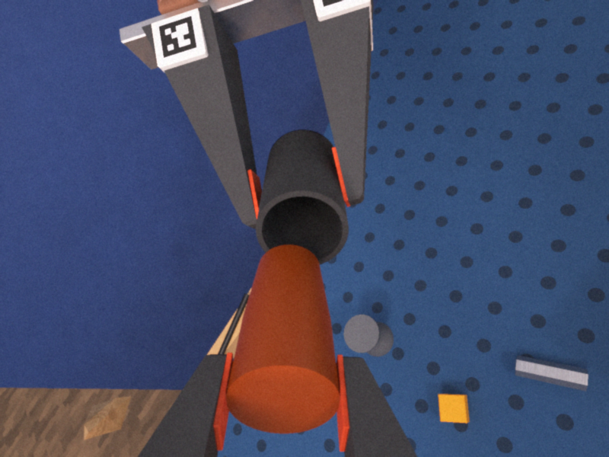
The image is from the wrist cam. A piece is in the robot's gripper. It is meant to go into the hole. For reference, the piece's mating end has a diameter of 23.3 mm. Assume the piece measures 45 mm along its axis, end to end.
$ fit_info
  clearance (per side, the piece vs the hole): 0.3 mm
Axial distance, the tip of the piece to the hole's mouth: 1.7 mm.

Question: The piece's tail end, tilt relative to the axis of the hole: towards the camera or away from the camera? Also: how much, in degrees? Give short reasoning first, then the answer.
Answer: Tip at (289, 269)
30 mm back along its center line: (285, 346)
If it were straight, that would be at (285, 347)
The difference has a component of 0.5 px towards the camera
At about 2.68 px/mm, that's 0.5 / 2.68 = 0.2 mm
Its tail end leans asin(0.2 / 30) = 0° that way
=> 0 degrees
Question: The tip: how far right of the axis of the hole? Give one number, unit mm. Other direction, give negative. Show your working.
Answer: Tip at (289, 269), hole at (302, 231)
Gap along the axis ≈ 1.7 mm
Pushed straight in, it lands at (289, 266)
Its miss has a component of 11.6 px left
Scale that way ≈ 3.29 px/mm
Offset = 11.6 / 3.29 = 3.5 mm
=> -3.5
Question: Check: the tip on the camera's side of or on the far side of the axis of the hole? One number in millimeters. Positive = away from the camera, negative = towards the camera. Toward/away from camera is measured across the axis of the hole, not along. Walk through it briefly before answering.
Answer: Tip at (289, 269), hole at (302, 231)
Gap along the axis ≈ 1.7 mm
Pushed straight in, it lands at (289, 266)
Its miss has a component of 34.8 px away from the camera
Scale that way ≈ 2.63 px/mm
Offset = 34.8 / 2.63 = 13.2 mm
=> 13.2
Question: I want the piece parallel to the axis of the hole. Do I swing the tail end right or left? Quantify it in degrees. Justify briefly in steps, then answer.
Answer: Tip at (289, 269)
30 mm back along its center line: (285, 346)
If it were straight, that would be at (285, 347)
The difference has a component of 0.4 px right
At about 4.04 px/mm, that's 0.4 / 4.04 = 0.1 mm
Its tail end leans asin(0.1 / 30) = 0° that way
=> 0 degrees
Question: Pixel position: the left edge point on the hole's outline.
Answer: (261, 230)
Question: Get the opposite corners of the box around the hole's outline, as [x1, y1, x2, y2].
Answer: [261, 196, 342, 263]
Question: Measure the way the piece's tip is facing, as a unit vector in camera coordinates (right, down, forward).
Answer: [-0.02, -0.55, 0.83]
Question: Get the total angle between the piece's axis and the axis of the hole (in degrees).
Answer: 0 degrees
